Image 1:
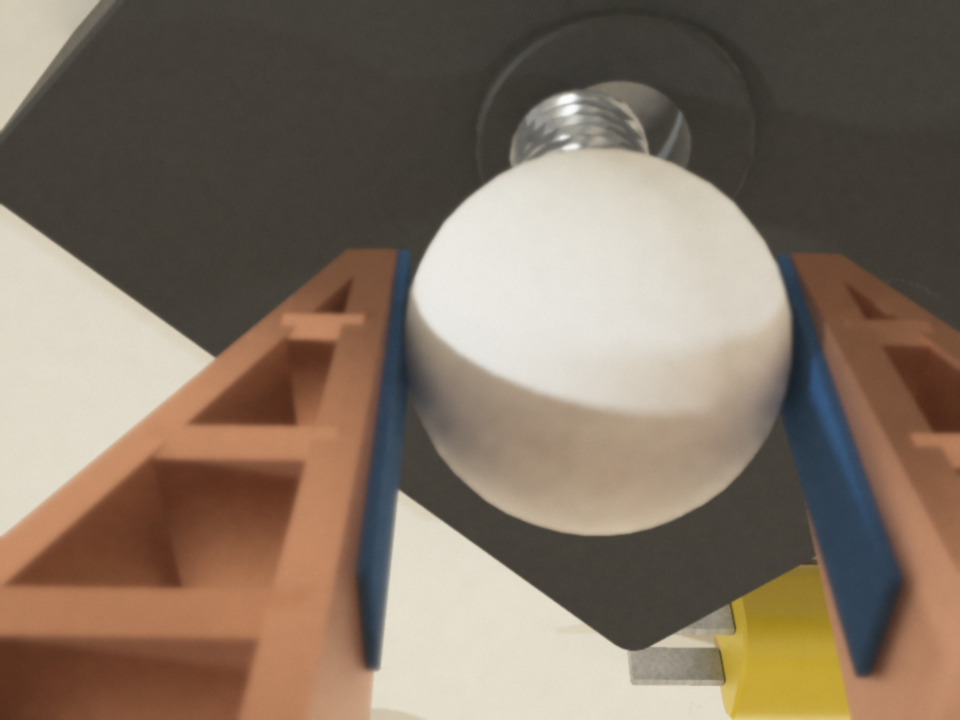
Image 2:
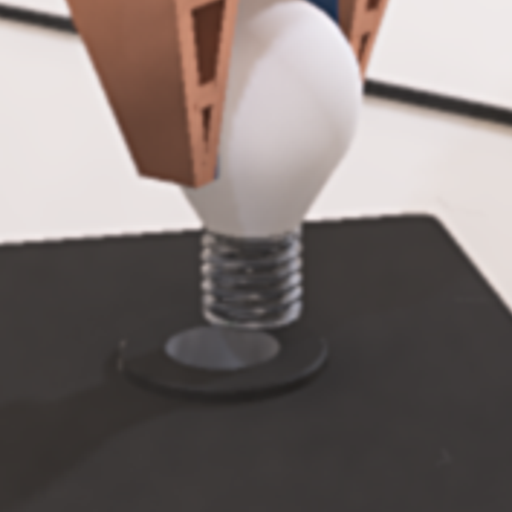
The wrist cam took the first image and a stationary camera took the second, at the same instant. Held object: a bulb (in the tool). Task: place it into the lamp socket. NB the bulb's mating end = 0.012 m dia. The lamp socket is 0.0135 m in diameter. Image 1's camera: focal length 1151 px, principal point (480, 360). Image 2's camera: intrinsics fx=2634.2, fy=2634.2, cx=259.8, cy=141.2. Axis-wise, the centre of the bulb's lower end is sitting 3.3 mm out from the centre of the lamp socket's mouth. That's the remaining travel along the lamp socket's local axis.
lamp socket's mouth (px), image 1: (614, 151)
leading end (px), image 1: (579, 149)
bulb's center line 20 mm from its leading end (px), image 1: (589, 282)
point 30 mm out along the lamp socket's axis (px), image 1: (647, 359)
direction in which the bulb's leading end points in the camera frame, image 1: [0.03, -0.62, 0.78]
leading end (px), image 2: (251, 314)
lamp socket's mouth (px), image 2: (222, 346)
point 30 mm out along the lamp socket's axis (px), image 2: (220, 107)
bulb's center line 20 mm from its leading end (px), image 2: (251, 156)
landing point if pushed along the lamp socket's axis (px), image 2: (251, 340)
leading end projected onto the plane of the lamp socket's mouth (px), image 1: (577, 131)
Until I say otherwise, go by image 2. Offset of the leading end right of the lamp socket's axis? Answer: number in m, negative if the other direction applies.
0.004
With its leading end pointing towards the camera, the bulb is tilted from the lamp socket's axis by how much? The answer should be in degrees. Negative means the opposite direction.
1
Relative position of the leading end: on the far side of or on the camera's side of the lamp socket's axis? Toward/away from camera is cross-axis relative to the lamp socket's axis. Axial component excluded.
far side
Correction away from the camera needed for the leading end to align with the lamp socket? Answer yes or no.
no
